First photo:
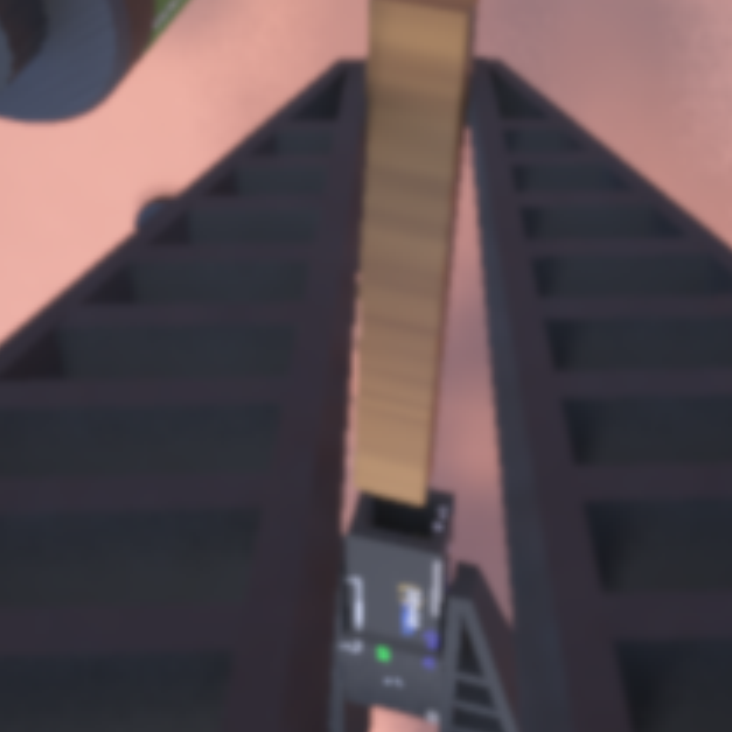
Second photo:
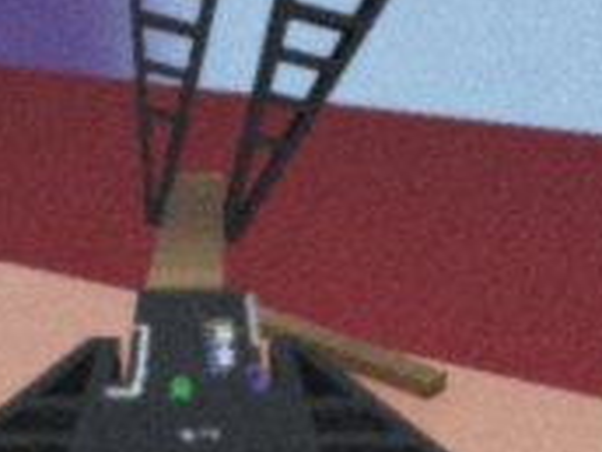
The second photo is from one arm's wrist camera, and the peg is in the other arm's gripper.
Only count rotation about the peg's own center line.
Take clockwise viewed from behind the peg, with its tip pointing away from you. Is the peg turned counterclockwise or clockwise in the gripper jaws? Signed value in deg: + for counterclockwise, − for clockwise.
-15
